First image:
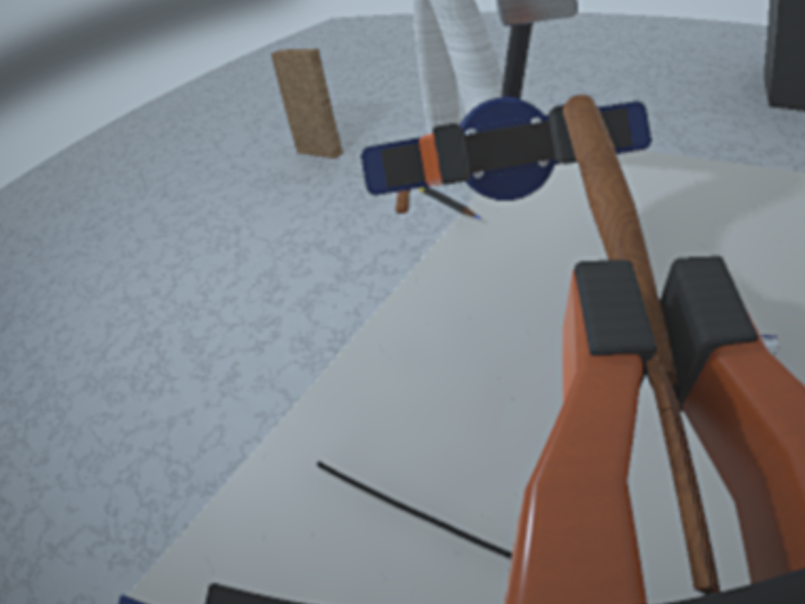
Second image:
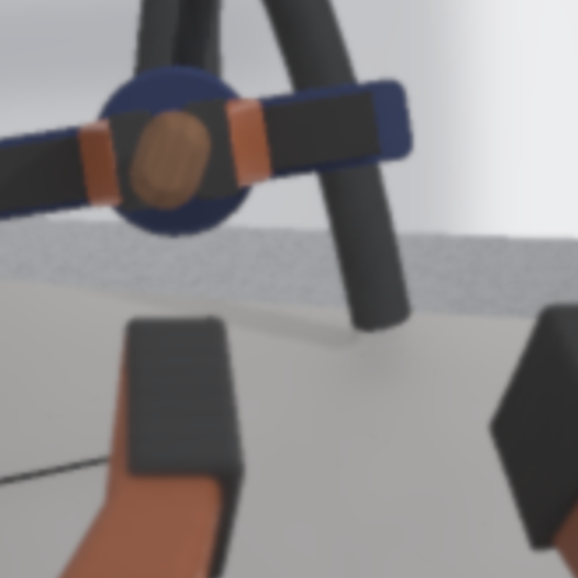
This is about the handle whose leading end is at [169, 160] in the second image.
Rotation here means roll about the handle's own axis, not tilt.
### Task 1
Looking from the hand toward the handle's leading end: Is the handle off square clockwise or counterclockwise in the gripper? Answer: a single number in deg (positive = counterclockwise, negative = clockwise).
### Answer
27

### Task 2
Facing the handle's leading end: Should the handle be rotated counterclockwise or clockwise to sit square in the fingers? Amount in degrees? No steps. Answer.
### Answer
Counterclockwise, 27 degrees

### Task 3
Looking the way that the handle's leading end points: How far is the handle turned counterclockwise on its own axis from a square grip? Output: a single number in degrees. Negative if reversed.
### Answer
27

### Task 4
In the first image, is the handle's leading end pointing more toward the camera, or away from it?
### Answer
Away

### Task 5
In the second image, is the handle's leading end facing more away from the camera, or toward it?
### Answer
Toward

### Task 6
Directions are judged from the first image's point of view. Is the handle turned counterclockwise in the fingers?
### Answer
Yes
